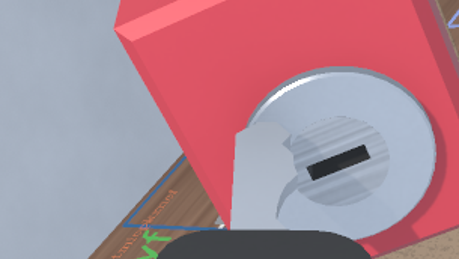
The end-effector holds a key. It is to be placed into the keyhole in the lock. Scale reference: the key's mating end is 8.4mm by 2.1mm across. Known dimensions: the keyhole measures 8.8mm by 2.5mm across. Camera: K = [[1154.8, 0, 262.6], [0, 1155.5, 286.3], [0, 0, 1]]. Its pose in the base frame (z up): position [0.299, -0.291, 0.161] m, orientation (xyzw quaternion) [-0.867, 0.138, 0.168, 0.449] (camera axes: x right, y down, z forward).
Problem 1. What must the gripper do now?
Swing the key's rear end 4° toward the camera, pivoting on its tip. Turn it 25° counterclockwise, as seen from its rear end. Shift the key 9.5 mm right and 6.2 mm away from the camera. Then slide it straight in.
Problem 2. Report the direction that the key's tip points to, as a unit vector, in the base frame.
[0.14, 0.99, 0.05]
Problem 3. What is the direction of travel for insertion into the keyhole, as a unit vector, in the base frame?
[0.10, 1.00, 0.00]
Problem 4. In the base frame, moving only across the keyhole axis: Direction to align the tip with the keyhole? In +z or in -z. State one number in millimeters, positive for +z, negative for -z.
-9.1
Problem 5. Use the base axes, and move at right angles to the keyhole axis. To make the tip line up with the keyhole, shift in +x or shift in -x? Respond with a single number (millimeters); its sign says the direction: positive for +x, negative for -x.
6.7
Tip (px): (267, 128)
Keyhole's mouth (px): (338, 162)
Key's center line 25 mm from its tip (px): (264, 241)
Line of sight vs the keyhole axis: 31°
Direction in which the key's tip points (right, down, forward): [0.02, -0.65, 0.76]
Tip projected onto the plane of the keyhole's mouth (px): (267, 127)
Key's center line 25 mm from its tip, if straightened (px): (268, 230)
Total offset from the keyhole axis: 11.3 mm
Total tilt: 4°
